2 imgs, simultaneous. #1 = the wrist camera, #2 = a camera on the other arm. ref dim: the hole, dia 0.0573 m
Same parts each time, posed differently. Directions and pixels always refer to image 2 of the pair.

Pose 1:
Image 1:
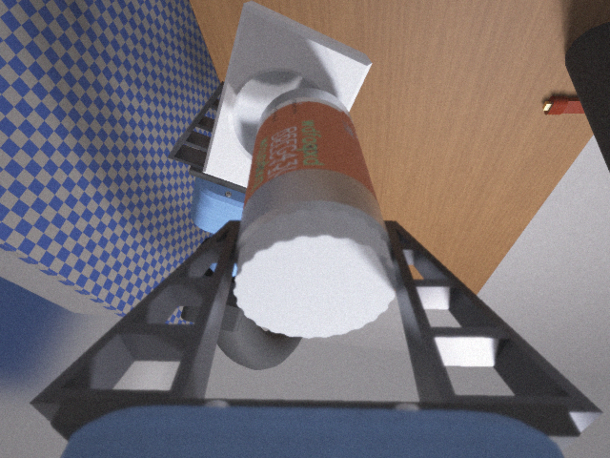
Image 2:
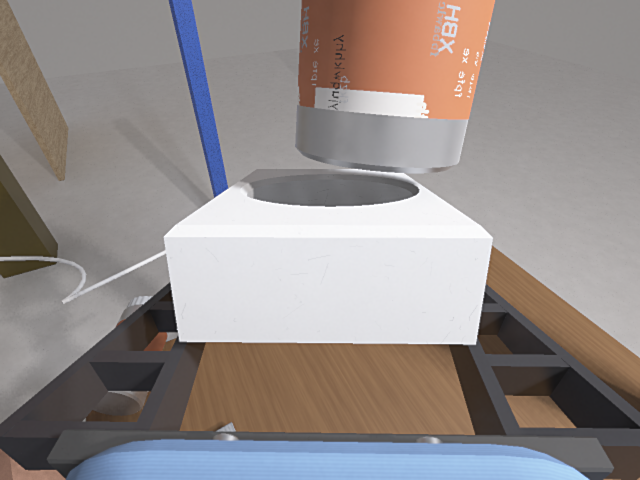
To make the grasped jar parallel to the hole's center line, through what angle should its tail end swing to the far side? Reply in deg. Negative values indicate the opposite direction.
4
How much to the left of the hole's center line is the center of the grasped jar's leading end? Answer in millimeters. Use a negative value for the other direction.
-15
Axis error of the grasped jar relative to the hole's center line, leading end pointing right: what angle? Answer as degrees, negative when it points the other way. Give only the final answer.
-5
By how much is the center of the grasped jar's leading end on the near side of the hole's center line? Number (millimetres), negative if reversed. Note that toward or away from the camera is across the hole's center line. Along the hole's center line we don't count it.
-4
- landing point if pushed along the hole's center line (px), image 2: x=372, y=185
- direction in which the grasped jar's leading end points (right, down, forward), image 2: [-0.07, 0.92, 0.38]
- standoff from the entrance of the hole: 10 mm

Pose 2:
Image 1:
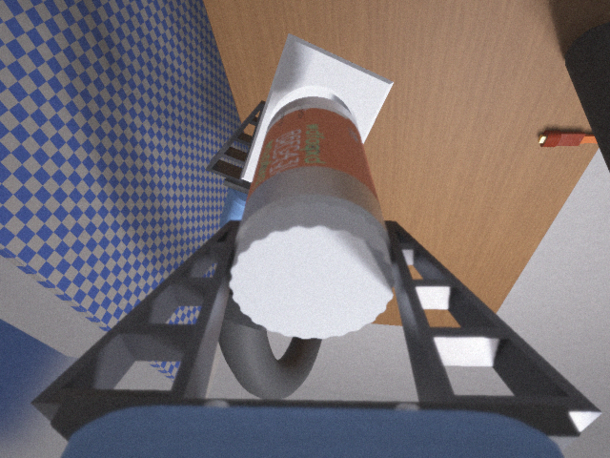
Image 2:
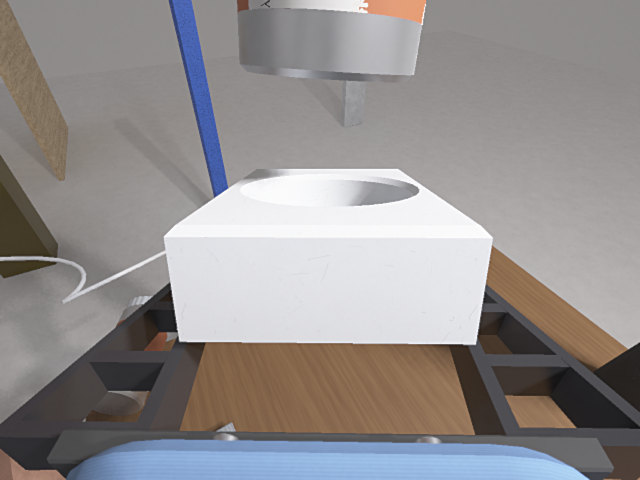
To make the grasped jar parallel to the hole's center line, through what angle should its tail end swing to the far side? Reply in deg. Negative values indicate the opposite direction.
8
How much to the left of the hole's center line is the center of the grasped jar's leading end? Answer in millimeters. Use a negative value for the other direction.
1
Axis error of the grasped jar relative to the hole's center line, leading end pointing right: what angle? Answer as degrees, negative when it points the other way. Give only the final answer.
-4
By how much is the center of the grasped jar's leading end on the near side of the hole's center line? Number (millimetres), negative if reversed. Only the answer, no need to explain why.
-3
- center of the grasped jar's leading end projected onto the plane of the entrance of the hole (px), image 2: x=326, y=185
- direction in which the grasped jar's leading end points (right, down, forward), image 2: [-0.06, 0.89, 0.45]
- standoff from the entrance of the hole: 36 mm
